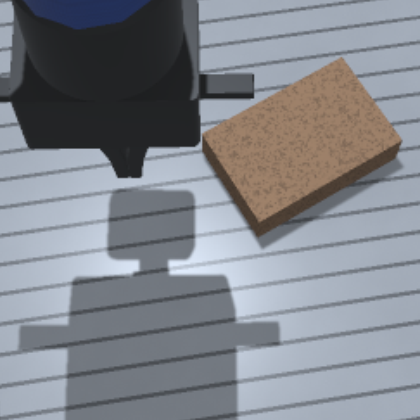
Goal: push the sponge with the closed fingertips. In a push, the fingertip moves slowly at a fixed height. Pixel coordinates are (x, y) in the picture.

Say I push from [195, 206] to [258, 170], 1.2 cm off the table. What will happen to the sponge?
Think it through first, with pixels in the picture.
In the picture, it goes mostly right.
The center of mass is at [300, 146].
The push's line passes through the center of mass.
Pushing right, through the center of mass, slides it with almost no turn.
Answer: It slides along with almost no turn.
